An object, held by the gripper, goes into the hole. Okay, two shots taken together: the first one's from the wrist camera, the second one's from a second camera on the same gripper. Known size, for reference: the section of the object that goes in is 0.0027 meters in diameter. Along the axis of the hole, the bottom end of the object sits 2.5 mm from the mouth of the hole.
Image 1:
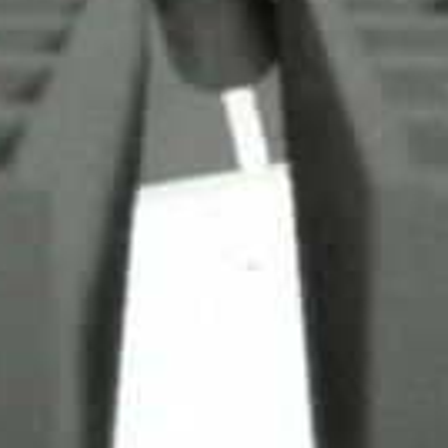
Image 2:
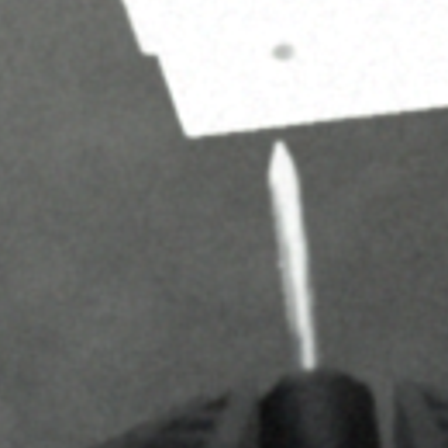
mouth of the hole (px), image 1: (251, 275)
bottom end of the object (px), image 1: (257, 178)
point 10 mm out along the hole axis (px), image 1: (253, 251)
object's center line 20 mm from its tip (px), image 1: (236, 89)
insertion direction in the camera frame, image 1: [0.00, 0.50, 0.86]
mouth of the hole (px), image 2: (284, 52)
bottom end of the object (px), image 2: (278, 142)
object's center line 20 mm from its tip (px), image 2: (302, 316)
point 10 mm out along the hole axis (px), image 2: (282, 127)
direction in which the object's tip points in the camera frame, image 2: [-0.13, -0.87, 0.47]
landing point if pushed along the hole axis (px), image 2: (279, 125)
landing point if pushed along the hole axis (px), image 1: (256, 184)
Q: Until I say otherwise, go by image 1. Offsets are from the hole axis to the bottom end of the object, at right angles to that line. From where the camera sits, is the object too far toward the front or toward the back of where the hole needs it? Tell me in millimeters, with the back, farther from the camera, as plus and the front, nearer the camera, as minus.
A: +10 mm
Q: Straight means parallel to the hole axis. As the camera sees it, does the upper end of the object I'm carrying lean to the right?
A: No
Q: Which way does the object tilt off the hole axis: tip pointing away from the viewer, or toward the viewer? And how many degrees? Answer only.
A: toward, 9°
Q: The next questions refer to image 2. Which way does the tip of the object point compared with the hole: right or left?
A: Left
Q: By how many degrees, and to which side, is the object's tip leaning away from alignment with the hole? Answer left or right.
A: 8 degrees, left
